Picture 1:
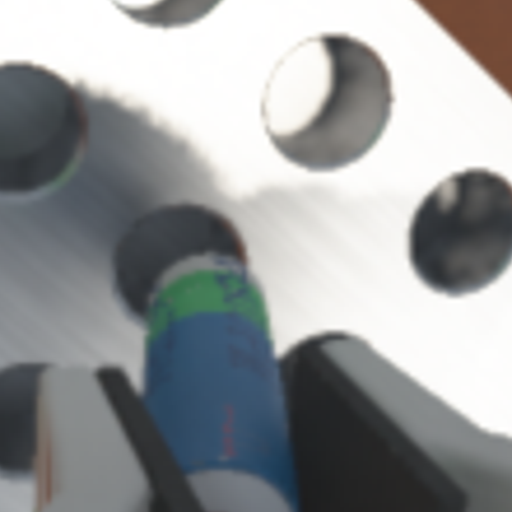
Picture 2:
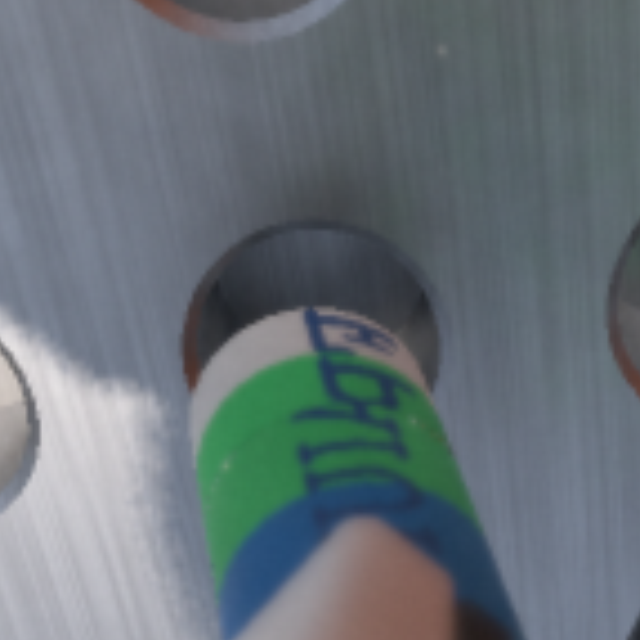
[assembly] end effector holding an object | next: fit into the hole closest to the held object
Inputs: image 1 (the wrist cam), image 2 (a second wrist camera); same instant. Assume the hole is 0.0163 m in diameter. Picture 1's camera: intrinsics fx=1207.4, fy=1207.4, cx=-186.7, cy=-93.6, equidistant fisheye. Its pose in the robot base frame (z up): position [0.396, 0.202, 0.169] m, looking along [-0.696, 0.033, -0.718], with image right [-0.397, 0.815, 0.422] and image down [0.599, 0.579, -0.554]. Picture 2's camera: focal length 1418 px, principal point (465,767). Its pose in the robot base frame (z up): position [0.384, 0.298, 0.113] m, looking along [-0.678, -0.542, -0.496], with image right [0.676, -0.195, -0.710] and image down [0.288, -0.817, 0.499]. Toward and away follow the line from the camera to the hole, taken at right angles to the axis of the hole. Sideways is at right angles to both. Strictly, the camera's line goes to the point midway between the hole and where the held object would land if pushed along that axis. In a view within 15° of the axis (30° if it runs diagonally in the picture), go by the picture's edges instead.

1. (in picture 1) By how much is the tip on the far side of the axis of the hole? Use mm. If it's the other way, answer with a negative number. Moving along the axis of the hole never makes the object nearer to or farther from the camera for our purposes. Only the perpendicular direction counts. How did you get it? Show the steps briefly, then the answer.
Picture 1: tip at (207,309), hole at (179,270)
Picture 2: tip at (310,418), hole at (319,358)
Let g be the gap along the axis, d the offset away from picture 1's camera, and s the offset to the right in picture 1
s ≈ 0.7 mm
In picture 1 it looks 5.7 mm out along the axis: 0.38 g + 0.92 d - 0.01 s = 5.7
In picture 2 it looks 3.4 mm out along the axis: 0.38 g - 0.92 d - 0.13 s = 3.4
Solving: g = 12.1 mm, d = 1.2 mm
Final answer: 1.2

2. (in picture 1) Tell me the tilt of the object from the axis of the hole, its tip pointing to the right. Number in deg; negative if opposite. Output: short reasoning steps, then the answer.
Tip at (207,309)
30 mm back along its center line: (212,425)
If it were straight, that would be at (268,420)
The difference has a component of 52.0 px to the left
At about 10.55 px/mm, that's 52.0 / 10.55 = 4.9 mm
Its rear end leans asin(4.9 / 30) = 9° that way, so its tip points to the right
Final answer: 9
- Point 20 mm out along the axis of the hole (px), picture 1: (211,329)
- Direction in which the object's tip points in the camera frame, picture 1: [0.29, -0.06, 0.96]
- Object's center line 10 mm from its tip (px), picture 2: (336,514)
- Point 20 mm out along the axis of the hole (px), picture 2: (317,501)
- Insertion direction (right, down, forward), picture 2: [-0.07, -0.62, 0.78]
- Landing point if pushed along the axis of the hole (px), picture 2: (312,339)
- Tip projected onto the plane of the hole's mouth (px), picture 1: (188,275)

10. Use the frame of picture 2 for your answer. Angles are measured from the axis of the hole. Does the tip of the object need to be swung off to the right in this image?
Yes.

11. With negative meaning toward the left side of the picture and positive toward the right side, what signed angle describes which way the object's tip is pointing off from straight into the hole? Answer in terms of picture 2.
-9°
